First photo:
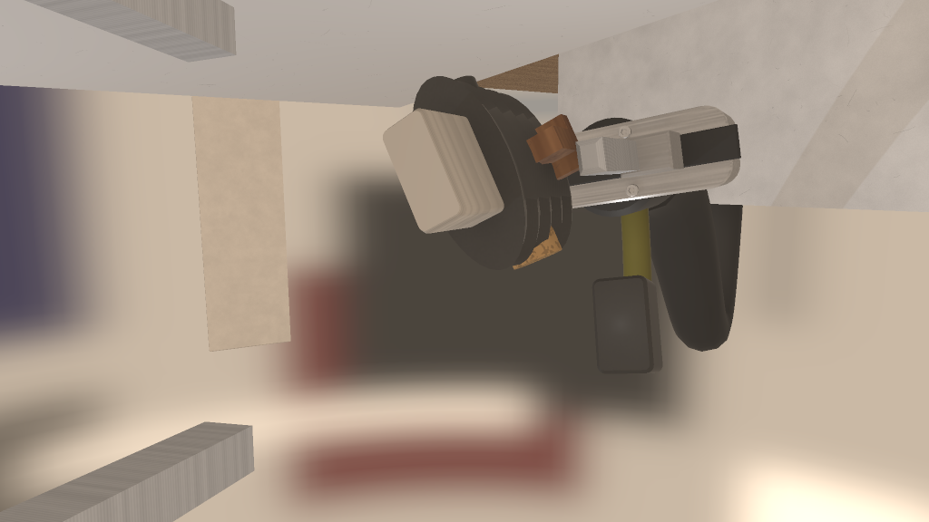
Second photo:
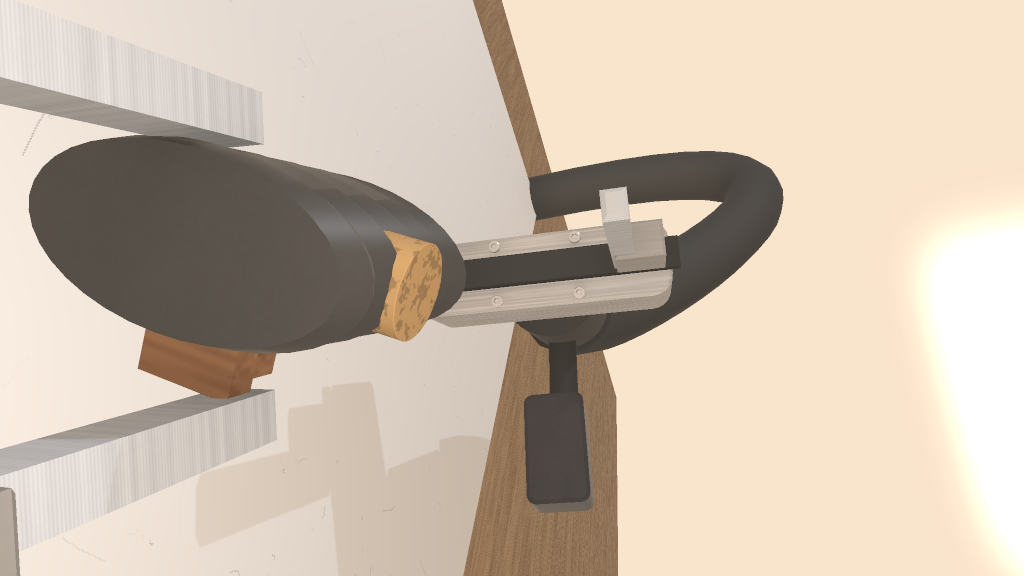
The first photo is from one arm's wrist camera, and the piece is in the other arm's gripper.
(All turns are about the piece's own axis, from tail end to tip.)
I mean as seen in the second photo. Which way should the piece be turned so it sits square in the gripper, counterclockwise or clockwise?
counterclockwise
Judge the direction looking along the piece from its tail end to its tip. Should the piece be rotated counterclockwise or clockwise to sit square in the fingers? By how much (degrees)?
17° counterclockwise
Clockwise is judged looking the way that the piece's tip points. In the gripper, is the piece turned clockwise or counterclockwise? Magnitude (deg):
17° clockwise
